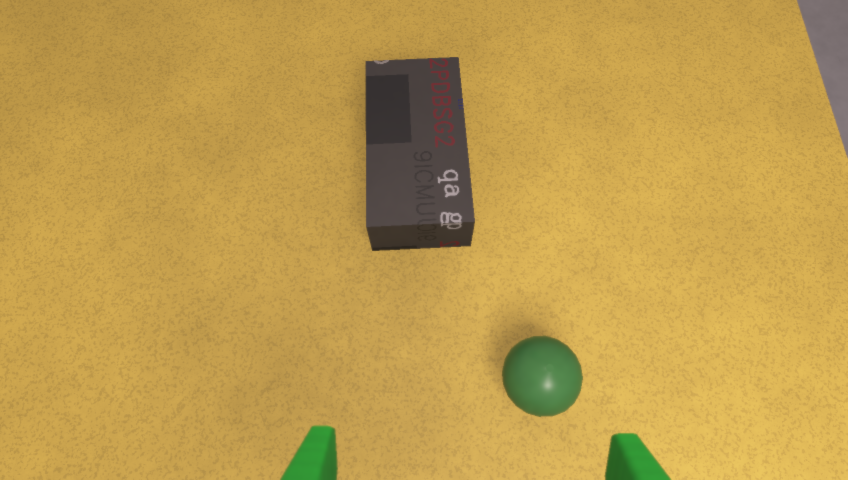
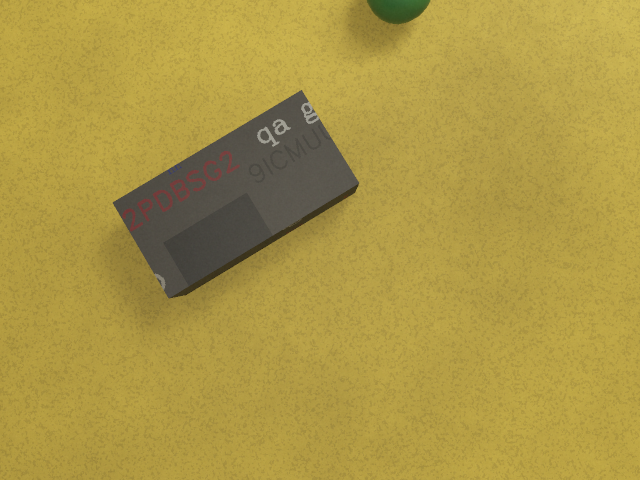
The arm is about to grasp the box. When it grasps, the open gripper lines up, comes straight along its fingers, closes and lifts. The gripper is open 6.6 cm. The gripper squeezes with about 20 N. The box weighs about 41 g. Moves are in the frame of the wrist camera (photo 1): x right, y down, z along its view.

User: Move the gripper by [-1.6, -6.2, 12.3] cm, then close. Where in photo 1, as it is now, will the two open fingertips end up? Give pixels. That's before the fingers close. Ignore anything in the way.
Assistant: [345, 217] and [483, 220]

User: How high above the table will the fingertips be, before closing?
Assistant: 3.5 cm

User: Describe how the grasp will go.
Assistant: The fingers miss it, and close on air.
